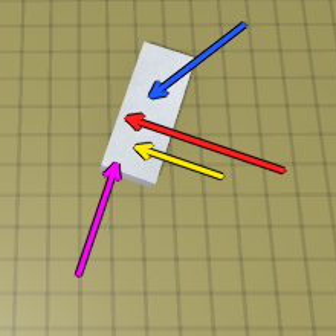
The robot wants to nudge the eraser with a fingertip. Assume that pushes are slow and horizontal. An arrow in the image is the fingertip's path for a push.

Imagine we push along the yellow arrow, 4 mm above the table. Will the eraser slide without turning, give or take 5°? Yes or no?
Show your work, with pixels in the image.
The push goes from [221, 176] to [137, 147].
In the image, it goes mostly left.
The center of mass is at [147, 114].
The push's line passes below the center of mass.
Pushing left, below the center of mass, turns it clockwise.
Answer: No
